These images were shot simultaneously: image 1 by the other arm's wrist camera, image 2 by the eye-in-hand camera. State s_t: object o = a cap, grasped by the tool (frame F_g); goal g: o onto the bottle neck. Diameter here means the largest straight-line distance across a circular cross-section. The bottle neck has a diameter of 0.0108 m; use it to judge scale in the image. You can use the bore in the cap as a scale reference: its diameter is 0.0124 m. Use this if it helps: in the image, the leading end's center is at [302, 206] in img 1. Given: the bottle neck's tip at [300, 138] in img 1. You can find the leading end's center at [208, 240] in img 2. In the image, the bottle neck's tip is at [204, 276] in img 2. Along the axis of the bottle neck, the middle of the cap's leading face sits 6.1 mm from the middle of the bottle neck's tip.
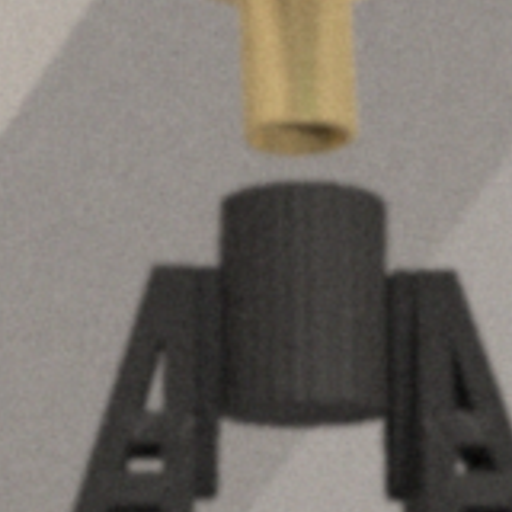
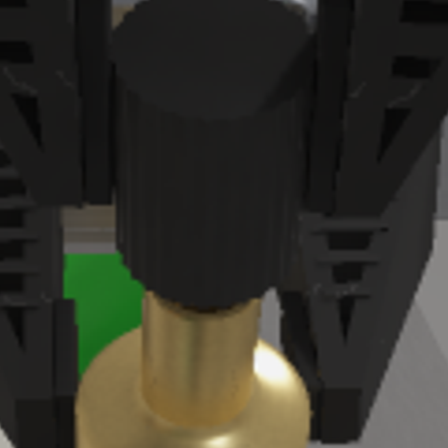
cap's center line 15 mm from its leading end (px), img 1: [303, 361]
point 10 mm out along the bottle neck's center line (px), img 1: [305, 241]
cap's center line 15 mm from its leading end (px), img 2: [212, 101]
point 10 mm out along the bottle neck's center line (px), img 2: [211, 192]
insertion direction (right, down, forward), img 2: [-0.08, 0.53, 0.85]
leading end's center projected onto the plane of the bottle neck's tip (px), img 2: [204, 290]
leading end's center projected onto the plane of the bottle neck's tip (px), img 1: [299, 144]
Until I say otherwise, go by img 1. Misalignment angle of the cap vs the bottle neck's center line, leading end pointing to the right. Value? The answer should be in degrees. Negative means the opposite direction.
+2
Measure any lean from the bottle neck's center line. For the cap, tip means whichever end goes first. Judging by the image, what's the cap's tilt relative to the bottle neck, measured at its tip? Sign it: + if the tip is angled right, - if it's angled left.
2°
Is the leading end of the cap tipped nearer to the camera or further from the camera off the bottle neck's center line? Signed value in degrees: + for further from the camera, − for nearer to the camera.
0
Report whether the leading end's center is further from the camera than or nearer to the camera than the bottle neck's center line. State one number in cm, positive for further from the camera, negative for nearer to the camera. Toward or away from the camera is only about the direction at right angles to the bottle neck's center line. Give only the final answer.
+0.16
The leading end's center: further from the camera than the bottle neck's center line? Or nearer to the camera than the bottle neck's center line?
further
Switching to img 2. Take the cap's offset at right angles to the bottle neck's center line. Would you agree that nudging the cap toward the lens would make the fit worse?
Yes
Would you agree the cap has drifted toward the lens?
Yes
